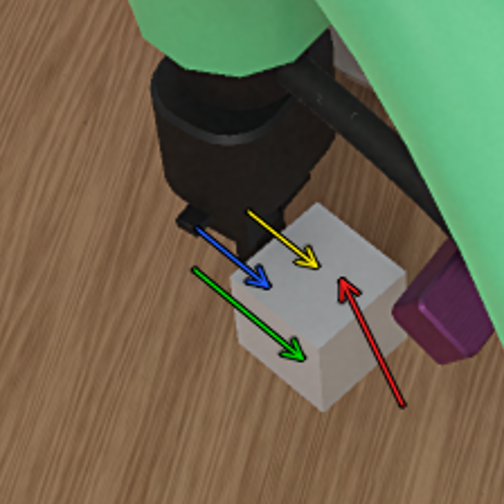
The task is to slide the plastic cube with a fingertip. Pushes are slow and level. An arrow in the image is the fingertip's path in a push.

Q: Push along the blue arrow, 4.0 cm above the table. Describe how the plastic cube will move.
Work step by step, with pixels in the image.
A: The push goes from [197, 228] to [267, 285].
In the image, it goes mostly right.
The center of mass is at [320, 308]. Projected to the push's height, it's at [318, 287].
The push's line passes below the center of mass.
Pushing right, below the center of mass, turns it counterclockwise.
Answer: It slides, and turns counterclockwise by about 15° (seen from above).
